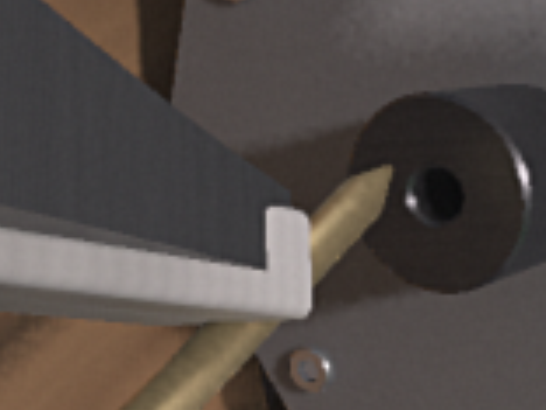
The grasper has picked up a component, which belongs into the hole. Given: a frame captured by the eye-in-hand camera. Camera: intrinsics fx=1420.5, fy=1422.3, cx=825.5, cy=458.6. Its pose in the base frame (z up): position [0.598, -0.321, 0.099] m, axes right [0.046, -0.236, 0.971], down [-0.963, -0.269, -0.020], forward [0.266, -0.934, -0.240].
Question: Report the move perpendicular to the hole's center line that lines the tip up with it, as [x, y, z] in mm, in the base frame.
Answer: [-2.4, -1.5, -0.3]

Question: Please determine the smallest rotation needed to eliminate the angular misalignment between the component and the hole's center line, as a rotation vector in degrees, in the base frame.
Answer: [0, 0, -20]

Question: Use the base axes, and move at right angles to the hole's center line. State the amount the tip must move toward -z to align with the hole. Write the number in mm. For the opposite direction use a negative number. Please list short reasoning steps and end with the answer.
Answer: Move toward the bottom of the picture ≈ 2.8 mm, along [-0.84, -0.53, 0.12]
Move further from the camera ≈ 0.7 mm, along [-0.10, -0.06, -0.99]
z: 2.8 × 0.12 + 0.7 × -0.99 = -0.4 mm
Final answer: 0.4

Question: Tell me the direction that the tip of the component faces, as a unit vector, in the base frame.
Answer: [0.79, -0.61, -0.01]

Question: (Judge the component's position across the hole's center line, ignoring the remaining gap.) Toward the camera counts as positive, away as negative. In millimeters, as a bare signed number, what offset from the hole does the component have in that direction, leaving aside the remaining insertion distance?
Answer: 0.7

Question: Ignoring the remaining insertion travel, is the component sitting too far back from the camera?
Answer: No.

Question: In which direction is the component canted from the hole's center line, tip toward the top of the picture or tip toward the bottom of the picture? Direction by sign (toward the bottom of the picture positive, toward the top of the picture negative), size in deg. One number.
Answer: -20

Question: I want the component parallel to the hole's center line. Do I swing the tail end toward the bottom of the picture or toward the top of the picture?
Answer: up

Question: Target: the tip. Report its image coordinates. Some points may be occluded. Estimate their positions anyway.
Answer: (389, 168)

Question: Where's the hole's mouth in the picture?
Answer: (435, 195)

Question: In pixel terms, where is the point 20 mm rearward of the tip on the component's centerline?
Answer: (262, 302)

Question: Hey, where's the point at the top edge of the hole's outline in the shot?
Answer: (428, 168)

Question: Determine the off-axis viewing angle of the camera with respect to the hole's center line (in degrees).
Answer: 29

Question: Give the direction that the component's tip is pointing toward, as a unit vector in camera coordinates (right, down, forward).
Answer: [0.17, -0.60, 0.78]

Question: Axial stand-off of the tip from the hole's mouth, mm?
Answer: 7.0 mm

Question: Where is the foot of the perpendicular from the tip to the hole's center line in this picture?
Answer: (391, 205)

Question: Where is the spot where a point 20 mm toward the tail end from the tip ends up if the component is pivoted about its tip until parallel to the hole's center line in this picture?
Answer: (228, 198)

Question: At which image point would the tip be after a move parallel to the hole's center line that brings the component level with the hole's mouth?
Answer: (433, 160)
